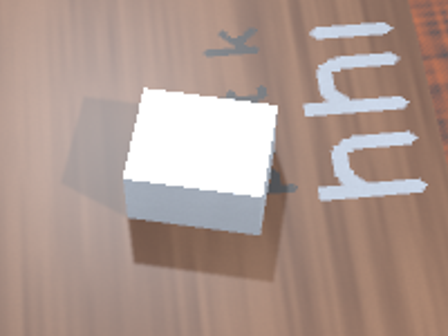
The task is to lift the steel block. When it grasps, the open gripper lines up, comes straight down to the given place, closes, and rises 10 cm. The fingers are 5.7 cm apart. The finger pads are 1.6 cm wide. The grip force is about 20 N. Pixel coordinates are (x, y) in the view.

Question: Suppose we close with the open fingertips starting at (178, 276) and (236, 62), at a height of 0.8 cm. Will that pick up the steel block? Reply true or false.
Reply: true
